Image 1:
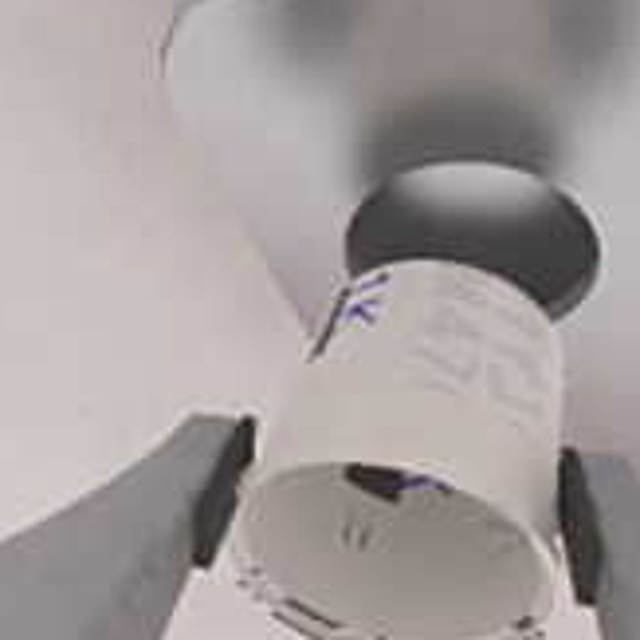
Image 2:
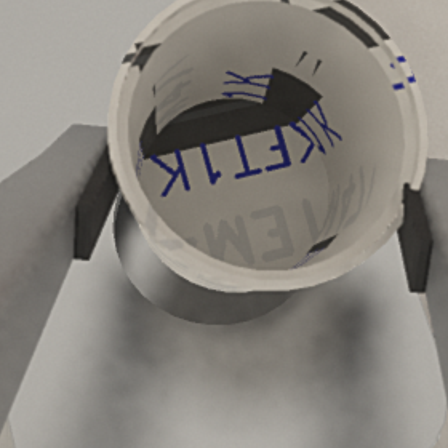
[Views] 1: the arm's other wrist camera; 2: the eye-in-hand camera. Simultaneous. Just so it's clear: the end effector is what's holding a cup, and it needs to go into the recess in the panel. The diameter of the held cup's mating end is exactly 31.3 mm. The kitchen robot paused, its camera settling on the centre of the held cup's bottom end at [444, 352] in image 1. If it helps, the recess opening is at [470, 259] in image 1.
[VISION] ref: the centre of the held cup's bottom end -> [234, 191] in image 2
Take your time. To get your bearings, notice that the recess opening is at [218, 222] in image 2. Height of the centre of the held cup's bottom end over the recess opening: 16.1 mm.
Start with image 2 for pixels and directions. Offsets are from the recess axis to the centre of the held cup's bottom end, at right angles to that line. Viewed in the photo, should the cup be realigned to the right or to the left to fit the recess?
Left
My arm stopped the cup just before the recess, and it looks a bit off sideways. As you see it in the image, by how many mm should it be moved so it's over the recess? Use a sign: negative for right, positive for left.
+3 mm
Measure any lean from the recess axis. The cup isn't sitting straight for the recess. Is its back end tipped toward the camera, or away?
Toward
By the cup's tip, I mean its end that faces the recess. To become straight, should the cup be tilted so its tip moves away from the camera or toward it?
It should be tilted so its tip moves toward the camera.
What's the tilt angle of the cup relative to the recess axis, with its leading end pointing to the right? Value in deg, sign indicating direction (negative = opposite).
-7
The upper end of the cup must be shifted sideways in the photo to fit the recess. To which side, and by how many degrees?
Left, 7°
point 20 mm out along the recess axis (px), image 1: [461, 377]
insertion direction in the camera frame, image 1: [0.09, -0.85, 0.52]
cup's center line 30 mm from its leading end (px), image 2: [264, 138]
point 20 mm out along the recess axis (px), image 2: [217, 183]
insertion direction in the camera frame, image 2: [-0.02, 0.30, 0.95]
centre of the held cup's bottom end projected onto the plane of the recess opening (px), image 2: [233, 222]
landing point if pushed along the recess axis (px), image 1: [451, 258]
